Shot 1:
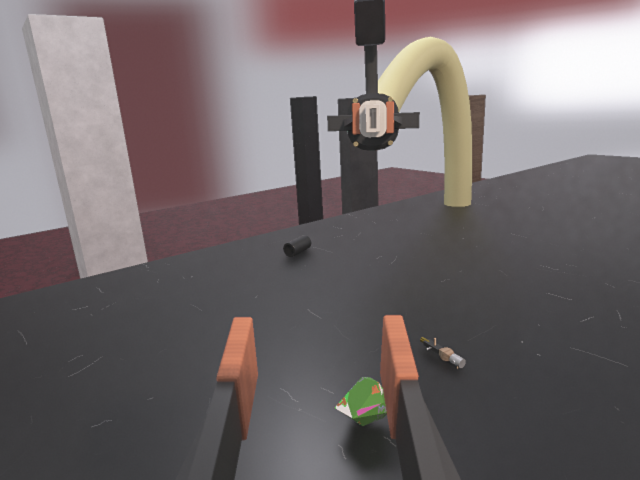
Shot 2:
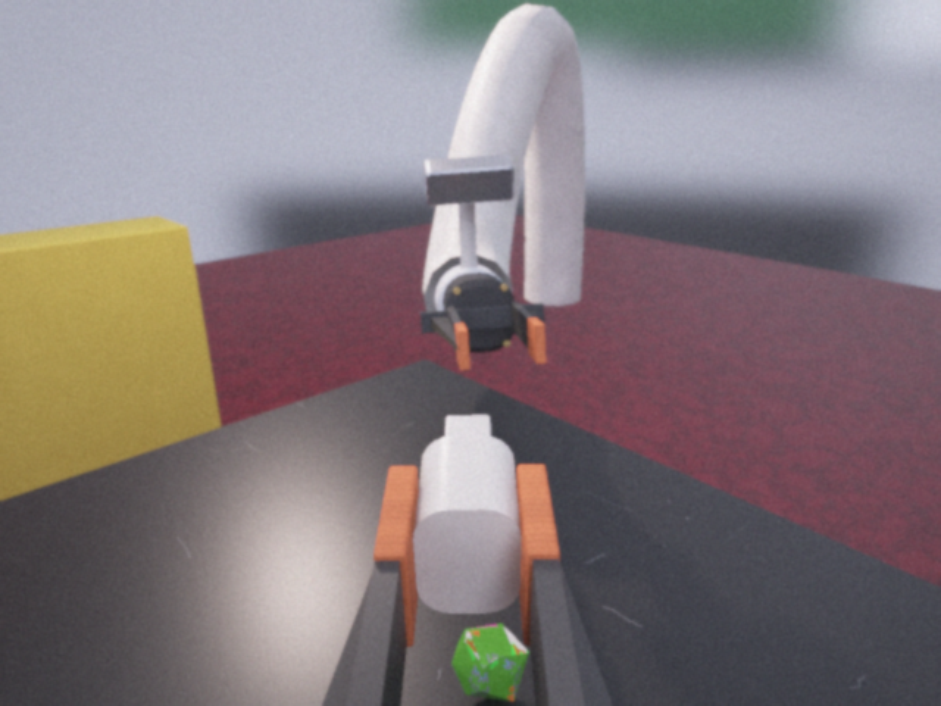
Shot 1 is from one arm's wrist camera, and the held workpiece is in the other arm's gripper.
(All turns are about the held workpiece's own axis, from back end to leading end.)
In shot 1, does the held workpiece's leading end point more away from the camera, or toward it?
Toward
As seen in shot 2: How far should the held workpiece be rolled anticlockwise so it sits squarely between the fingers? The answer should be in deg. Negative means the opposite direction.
0
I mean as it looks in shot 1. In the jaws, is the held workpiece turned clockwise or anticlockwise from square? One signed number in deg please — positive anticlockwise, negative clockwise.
0
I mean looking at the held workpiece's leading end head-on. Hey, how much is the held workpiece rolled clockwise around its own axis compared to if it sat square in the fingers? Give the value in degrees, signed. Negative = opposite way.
0
